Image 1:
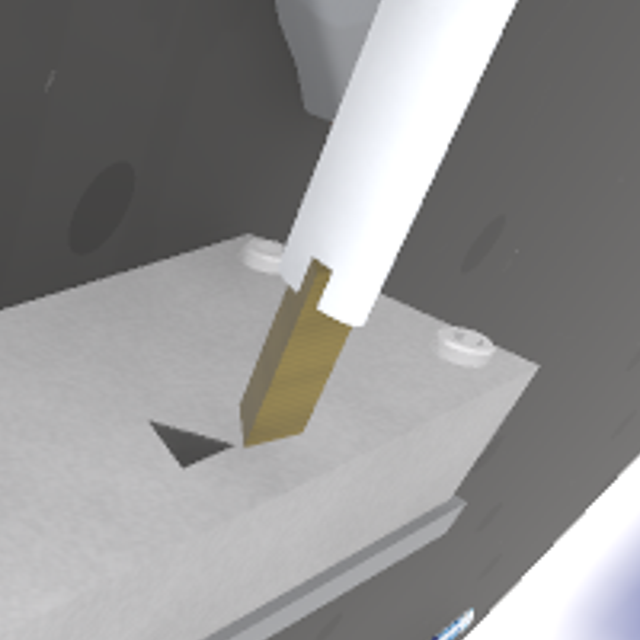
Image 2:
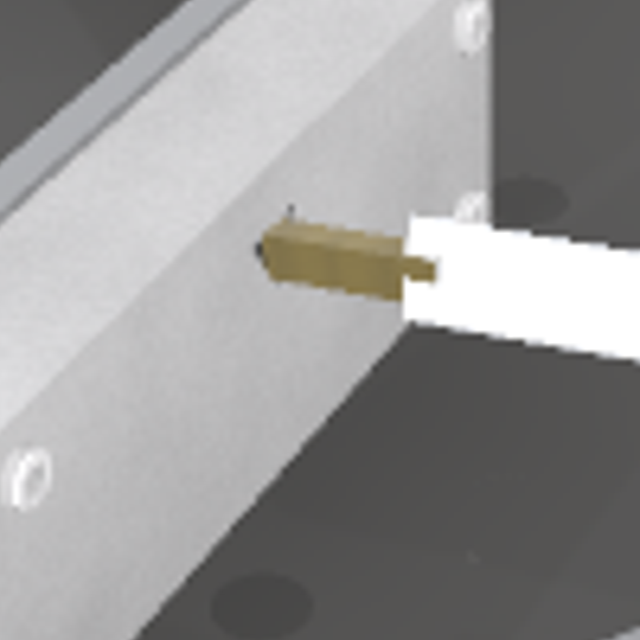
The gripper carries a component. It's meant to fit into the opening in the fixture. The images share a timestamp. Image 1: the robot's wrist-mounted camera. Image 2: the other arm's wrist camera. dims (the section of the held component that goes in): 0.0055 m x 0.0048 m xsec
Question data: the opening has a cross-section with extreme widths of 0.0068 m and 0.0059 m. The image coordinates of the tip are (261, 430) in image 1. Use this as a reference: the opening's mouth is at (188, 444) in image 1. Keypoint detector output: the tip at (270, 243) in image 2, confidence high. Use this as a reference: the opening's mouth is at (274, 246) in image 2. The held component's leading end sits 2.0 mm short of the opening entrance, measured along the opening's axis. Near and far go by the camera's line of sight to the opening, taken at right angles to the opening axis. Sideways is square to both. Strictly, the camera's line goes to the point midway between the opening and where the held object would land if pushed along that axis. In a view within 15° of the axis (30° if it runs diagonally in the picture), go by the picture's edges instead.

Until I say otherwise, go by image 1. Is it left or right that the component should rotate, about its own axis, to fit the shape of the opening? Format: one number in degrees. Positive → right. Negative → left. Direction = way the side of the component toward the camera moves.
+19

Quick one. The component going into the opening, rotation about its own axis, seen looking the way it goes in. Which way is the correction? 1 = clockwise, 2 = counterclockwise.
2

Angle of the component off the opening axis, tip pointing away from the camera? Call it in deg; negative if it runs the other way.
+9

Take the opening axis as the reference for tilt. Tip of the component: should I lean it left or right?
Left.

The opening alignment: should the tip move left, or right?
Left

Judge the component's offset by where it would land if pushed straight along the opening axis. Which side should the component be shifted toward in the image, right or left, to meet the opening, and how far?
Left, 4.6 mm
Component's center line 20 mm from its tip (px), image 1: (362, 195)
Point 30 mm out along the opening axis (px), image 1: (374, 49)
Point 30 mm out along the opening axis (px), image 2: (587, 338)
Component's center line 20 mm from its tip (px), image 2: (495, 282)
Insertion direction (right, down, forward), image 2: [-0.90, -0.24, 0.35]
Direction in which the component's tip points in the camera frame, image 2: [-0.96, -0.15, 0.22]
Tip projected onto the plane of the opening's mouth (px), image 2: (249, 237)
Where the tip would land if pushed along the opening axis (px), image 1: (250, 451)
